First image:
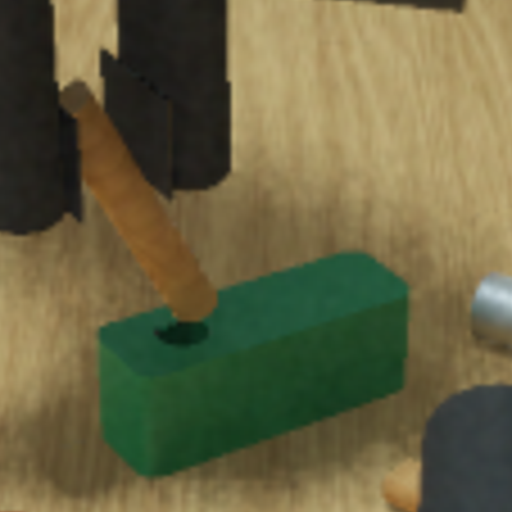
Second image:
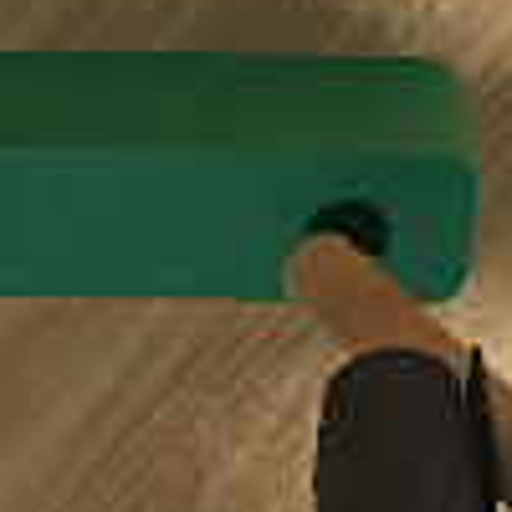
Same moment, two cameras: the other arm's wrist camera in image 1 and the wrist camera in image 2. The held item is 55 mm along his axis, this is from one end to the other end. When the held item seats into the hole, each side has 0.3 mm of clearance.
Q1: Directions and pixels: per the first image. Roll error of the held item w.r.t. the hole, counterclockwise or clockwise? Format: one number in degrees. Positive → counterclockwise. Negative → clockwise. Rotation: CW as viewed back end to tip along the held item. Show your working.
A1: Across its tip, its midline runs from [176, 317] to [214, 287]
Matched to the hole, that would run from [176, 318] to [214, 287]
So it's rolled about 1° clockwise
Answer: -1
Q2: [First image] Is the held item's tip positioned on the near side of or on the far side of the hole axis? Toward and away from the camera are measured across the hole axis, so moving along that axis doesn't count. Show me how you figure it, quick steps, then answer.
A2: The first image: tip at [195, 302], hole at [182, 331]
The second image: tip at [316, 268], hole at [347, 236]
Let g be the gap along the axis, d the offset away from the first image's camera, and s the offset to the right in the first image
s ≈ 2.5 mm
In the first image it looks 5.2 mm out along the axis: 0.85 g + 0.53 d = 5.2
In the second image it looks -3.9 mm across the axis (right is positive): -0.63 d - 0.77 s = -3.9
Solving: g = 4.2 mm, d = 3.1 mm
Answer: Far side
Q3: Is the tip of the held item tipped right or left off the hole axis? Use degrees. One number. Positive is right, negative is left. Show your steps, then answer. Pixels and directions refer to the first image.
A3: Tip at [195, 302]
50 mm back along its center line: [76, 119]
If it were straight, that would be at [191, 50]
The difference has a component of 114.8 px left
At about 6.11 px/mm, that's 114.8 / 6.11 = 18.8 mm
Its back end leans asin(18.8 / 50) = 22° that way, so its tip points right
Answer: +22
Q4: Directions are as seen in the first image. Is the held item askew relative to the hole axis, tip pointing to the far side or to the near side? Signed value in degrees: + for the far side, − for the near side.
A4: +18
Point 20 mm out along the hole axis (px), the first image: [180, 236]
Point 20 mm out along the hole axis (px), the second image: [360, 346]
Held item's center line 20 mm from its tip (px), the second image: [416, 359]
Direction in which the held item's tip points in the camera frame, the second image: [-0.45, -0.51, 0.73]
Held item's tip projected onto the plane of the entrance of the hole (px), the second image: [314, 246]
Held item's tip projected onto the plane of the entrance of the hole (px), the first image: [195, 322]
